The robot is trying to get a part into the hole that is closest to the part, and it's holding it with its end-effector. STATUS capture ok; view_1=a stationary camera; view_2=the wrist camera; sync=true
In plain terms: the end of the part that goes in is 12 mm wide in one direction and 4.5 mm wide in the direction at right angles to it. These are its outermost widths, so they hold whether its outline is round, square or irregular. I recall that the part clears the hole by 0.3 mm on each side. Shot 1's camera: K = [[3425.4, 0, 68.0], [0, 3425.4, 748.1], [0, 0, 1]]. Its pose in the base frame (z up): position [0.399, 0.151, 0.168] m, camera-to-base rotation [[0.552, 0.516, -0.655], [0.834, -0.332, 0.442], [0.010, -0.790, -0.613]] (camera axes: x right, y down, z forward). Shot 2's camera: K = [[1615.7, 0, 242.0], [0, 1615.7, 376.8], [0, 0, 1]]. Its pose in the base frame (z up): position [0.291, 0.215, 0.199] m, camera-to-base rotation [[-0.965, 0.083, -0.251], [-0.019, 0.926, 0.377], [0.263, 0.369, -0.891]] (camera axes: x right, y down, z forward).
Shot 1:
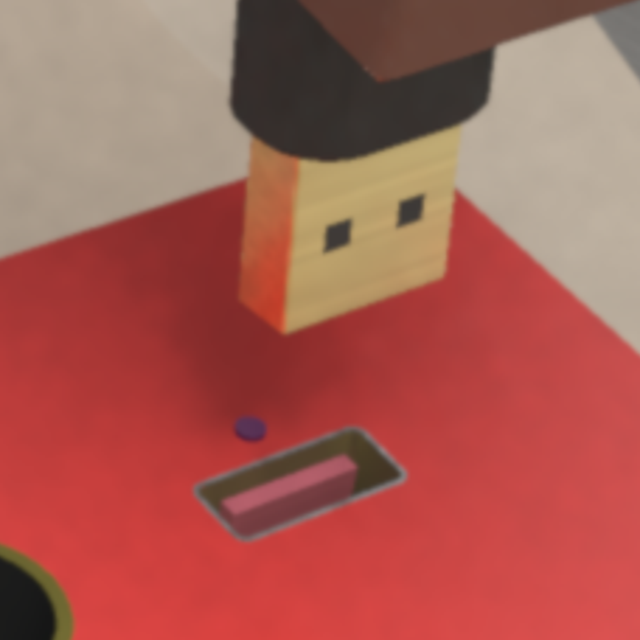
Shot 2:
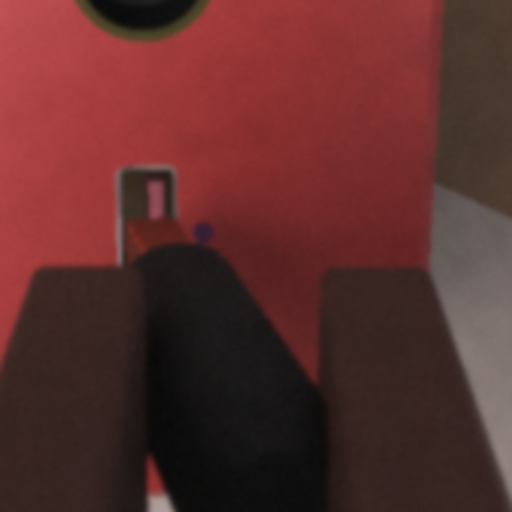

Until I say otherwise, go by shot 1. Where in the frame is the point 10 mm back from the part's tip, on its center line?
[356, 139]

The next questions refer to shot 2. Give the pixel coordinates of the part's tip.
[151, 282]

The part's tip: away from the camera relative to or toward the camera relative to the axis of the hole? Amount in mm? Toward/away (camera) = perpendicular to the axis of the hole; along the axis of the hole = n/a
Toward, 0.2 mm

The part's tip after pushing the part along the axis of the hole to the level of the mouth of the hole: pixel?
[145, 231]

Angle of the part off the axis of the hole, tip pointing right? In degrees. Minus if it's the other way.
-8

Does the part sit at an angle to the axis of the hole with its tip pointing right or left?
Left

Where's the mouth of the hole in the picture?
[147, 232]

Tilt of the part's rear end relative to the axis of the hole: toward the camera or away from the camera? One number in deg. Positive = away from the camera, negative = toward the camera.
1

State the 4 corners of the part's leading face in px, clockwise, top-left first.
[124, 218], [175, 215], [177, 344], [127, 348]

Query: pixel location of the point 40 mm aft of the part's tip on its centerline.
[257, 478]

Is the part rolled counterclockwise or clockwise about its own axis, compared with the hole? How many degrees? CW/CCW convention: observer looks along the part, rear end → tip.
0°

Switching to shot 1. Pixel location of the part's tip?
[341, 290]

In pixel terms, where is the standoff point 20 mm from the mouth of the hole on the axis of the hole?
[355, 224]

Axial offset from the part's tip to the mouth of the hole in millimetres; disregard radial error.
15.3 mm

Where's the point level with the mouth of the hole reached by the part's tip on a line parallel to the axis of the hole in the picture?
[300, 486]

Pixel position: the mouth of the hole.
[300, 483]

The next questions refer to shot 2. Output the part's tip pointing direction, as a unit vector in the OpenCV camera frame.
[-0.22, -0.37, 0.90]

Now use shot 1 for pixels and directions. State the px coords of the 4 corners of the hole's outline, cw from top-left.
[193, 489], [356, 428], [405, 477], [242, 540]
